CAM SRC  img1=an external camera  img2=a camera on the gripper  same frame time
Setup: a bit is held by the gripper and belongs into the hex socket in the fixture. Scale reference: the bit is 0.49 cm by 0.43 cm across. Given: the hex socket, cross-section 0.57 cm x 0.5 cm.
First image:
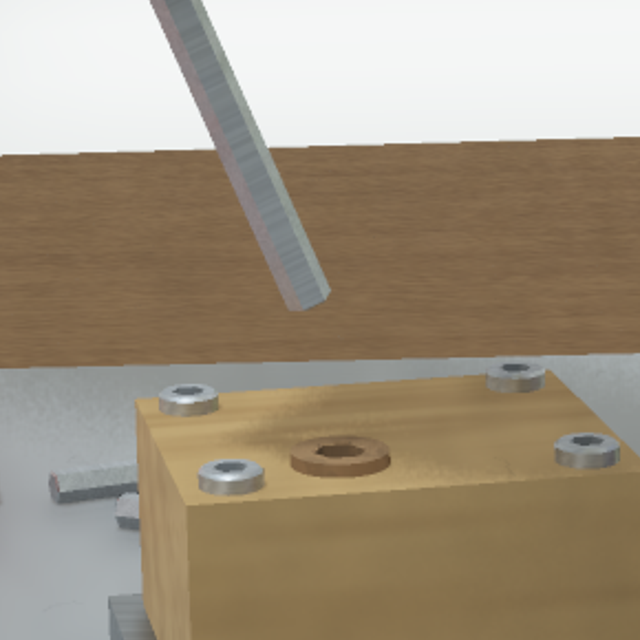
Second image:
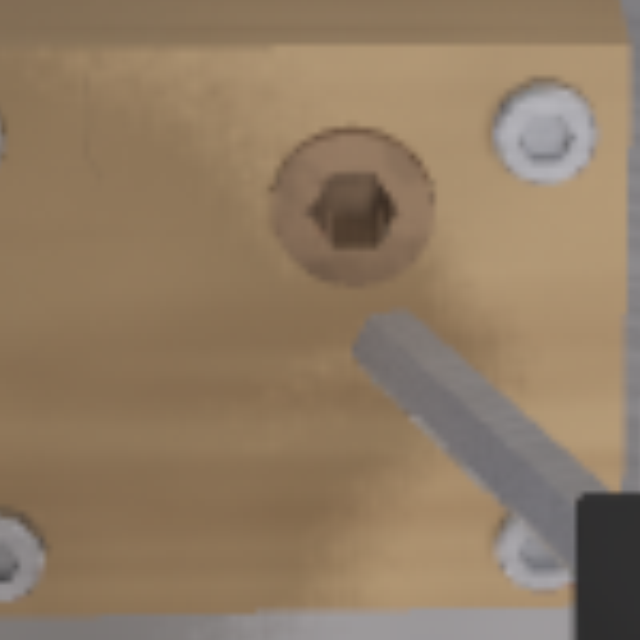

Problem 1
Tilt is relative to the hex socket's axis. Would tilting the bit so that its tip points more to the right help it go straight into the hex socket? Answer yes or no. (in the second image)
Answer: yes
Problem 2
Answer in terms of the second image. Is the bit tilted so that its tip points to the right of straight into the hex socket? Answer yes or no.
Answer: no
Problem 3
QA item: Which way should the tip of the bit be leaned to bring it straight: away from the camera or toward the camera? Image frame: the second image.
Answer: The tip should be leaned 3° toward the camera.
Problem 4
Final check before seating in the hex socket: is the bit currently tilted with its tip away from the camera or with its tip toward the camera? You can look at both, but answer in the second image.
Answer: It is tilted with its tip 3° away from the camera.
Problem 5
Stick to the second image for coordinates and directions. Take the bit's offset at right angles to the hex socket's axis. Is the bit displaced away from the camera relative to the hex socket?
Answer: Yes
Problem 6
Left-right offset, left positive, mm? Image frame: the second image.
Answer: -2.3 mm
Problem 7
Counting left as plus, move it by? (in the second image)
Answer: 2.3 mm
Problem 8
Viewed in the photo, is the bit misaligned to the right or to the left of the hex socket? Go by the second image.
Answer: Right
